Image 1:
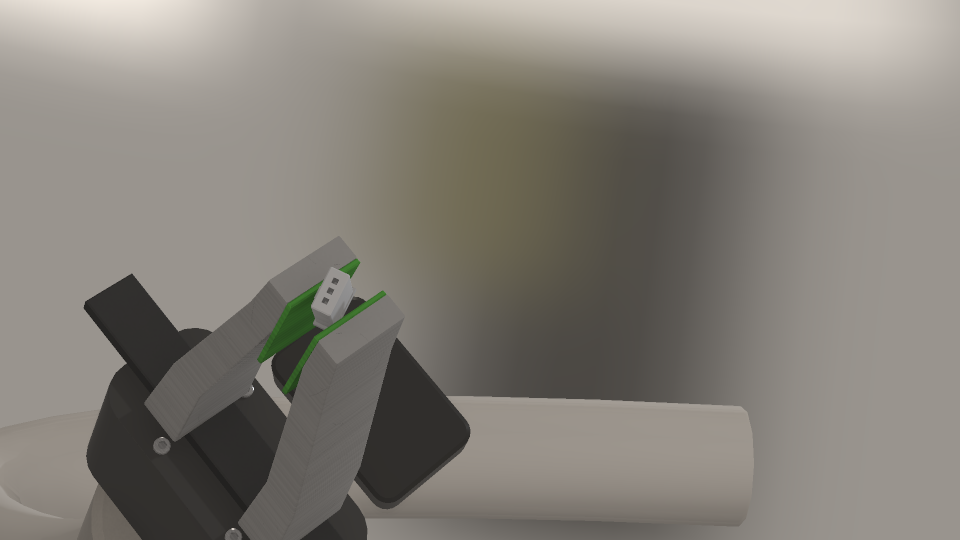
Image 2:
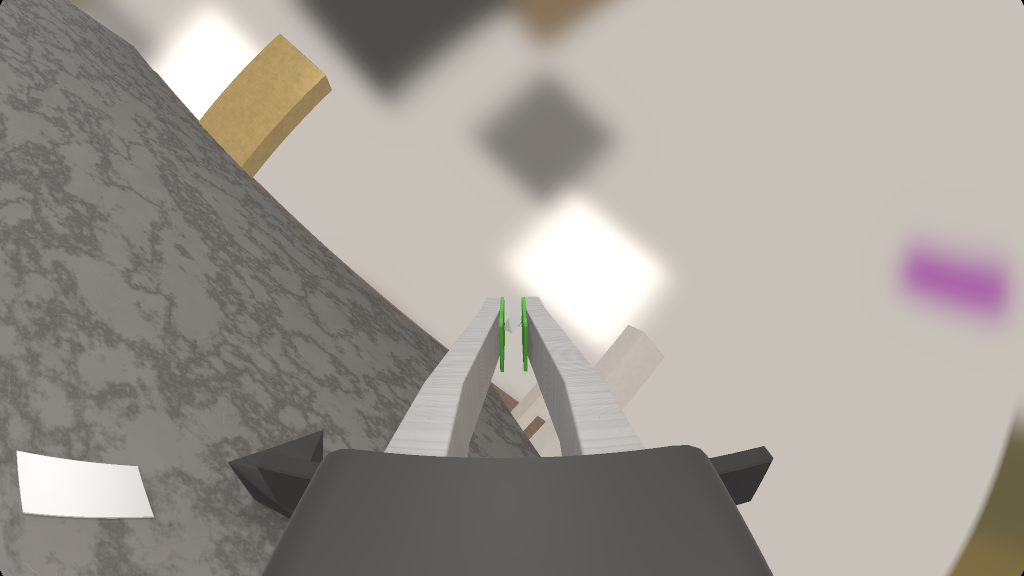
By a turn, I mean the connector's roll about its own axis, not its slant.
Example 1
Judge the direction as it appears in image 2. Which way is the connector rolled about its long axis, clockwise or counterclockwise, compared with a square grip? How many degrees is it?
Clockwise, 25.4°
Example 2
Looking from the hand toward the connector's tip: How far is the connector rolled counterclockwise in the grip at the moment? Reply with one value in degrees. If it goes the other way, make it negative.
-25.4
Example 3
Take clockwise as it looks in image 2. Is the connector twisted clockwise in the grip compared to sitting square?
Yes
